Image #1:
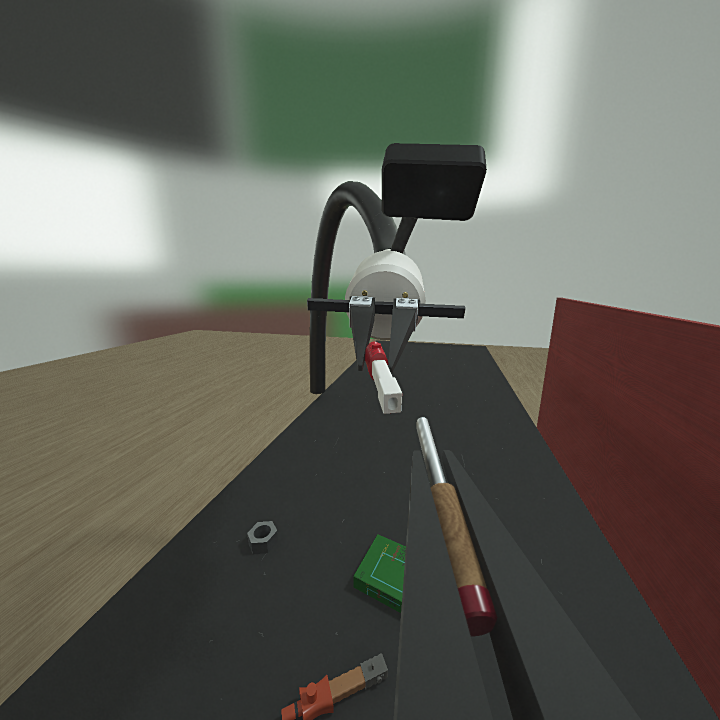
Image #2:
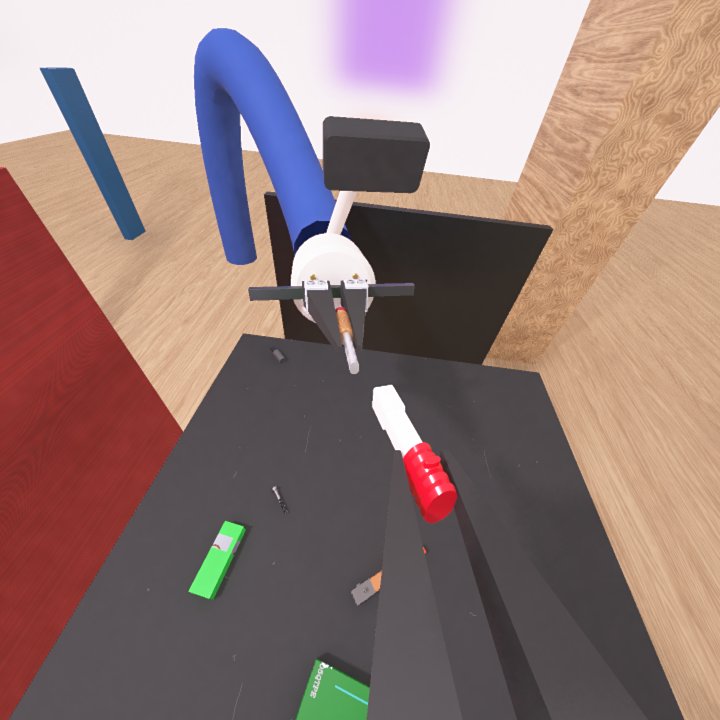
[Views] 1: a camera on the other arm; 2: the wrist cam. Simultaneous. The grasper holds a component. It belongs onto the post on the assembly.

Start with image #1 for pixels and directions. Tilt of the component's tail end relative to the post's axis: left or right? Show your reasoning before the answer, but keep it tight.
Leading end at (392, 403)
50 mm back along its center line: (374, 357)
If it were straight, that would be at (384, 354)
The difference has a component of 10.7 px left
At about 1.57 px/mm, that's 10.7 / 1.57 = 6.8 mm
Its tail end leans asin(6.8 / 50) = 8° that way, so its leading end points right
Answer: left

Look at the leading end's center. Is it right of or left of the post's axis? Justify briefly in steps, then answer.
Leading end at (392, 403), post at (421, 423)
Gap along the axis ≈ 18.5 mm
Pushed straight on, it lands at (397, 430)
Its miss has a component of 25.6 px left
Scale that way ≈ 2.35 px/mm
Offset = 25.6 / 2.35 = 10.9 mm
Answer: left

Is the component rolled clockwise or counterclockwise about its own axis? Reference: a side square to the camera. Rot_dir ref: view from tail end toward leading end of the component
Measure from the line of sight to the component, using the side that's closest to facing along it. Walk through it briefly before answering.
Across its leading end, its midline runs from (383, 404) to (401, 402)
Square to the camera, that would run from (384, 407) to (401, 400)
So it's rolled about 20° counterclockwise
Answer: counterclockwise

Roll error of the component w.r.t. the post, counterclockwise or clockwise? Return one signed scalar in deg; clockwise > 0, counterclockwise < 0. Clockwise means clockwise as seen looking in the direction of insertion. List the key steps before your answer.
Across its leading end, its midline runs from (383, 404) to (401, 402)
Matched to the post, that would run from (383, 404) to (401, 402)
So it's rolled about 0°
Answer: 0

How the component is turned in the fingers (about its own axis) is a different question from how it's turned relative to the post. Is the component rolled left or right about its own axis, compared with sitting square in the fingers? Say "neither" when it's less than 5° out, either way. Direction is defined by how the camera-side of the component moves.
neither

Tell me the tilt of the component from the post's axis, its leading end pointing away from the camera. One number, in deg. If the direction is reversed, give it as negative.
-1
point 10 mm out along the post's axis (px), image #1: (417, 408)
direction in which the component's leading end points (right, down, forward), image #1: [0.14, 0.43, -0.89]
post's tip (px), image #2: (354, 368)
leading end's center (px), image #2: (382, 395)
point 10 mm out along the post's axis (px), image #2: (357, 380)
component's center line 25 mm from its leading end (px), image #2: (403, 436)
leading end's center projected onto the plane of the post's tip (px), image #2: (374, 372)
